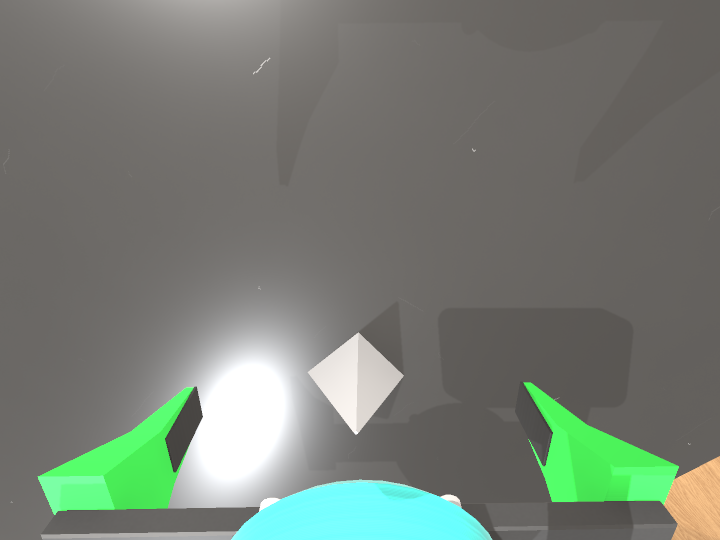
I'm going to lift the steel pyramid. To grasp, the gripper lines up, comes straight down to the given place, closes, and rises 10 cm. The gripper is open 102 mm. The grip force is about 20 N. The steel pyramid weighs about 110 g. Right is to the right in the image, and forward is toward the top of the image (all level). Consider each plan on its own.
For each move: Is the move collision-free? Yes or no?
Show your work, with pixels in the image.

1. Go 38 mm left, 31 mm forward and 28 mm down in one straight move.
Path of the gripper's tip: (359, 399) to (250, 277)
Height above the table: 57 mm to 29 mm
Nothing is in the way.
Answer: Yes

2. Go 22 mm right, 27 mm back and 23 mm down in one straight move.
Path of the gripper's tip: (359, 399) to (413, 413)
Height above the table: 57 mm to 34 mm
Nothing is in the way.
Answer: Yes

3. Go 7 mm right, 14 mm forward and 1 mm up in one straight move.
Path of the gripper's tip: (359, 399) to (381, 364)
Height above the table: 57 mm to 58 mm
Nothing is in the way.
Answer: Yes
